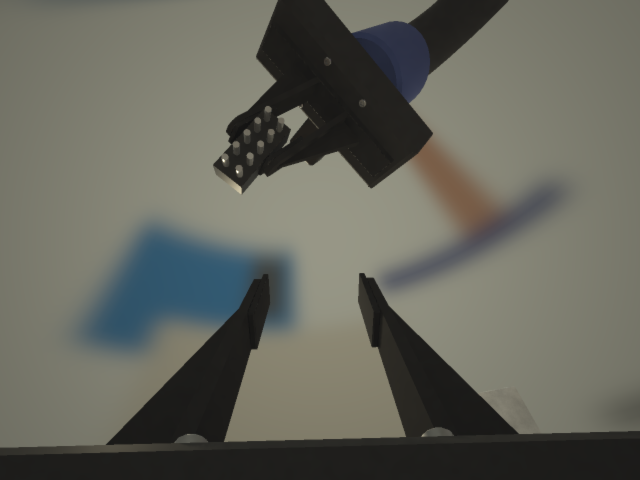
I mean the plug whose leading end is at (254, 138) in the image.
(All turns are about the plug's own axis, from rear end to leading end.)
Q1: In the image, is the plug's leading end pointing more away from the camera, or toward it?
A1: toward
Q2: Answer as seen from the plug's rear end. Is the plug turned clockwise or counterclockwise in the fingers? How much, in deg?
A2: 9 degrees clockwise
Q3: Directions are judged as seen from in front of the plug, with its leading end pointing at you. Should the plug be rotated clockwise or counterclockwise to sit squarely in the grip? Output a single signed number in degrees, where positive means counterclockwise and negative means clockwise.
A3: -9
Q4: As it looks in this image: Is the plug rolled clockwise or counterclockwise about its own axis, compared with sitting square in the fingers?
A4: counterclockwise
